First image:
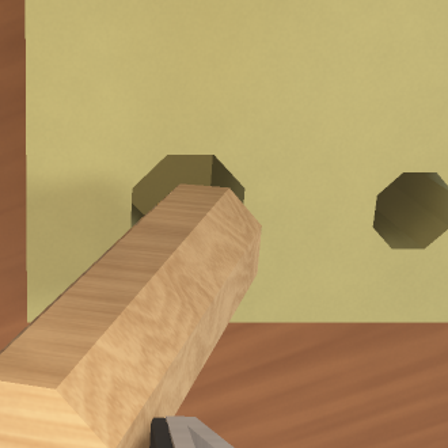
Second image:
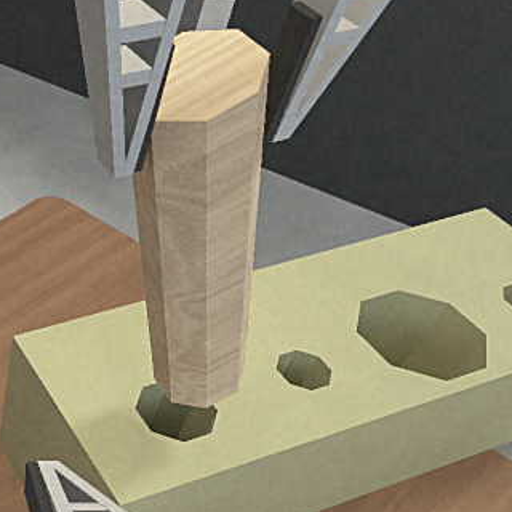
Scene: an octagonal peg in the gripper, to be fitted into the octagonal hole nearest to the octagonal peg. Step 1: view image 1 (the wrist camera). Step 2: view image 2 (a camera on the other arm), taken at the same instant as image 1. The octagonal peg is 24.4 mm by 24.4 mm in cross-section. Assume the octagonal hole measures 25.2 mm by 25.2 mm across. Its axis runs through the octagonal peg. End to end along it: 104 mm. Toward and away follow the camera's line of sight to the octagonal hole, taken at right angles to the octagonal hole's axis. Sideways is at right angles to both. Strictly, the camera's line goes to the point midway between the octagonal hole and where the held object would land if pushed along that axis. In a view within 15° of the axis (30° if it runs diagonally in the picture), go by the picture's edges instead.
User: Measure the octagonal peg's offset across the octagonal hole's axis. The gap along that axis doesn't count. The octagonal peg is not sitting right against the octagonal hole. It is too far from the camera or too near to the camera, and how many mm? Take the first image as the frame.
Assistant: Too far from the camera, by 1.8 mm.

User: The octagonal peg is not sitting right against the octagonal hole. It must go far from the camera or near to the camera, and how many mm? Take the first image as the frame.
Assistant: Near to the camera, by 1.8 mm.

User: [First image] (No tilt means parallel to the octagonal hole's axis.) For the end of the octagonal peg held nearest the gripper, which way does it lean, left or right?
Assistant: left

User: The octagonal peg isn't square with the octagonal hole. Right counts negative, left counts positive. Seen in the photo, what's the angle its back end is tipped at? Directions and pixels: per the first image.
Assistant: 18°

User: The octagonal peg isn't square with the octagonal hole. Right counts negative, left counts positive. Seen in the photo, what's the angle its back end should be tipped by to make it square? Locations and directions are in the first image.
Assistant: -18°
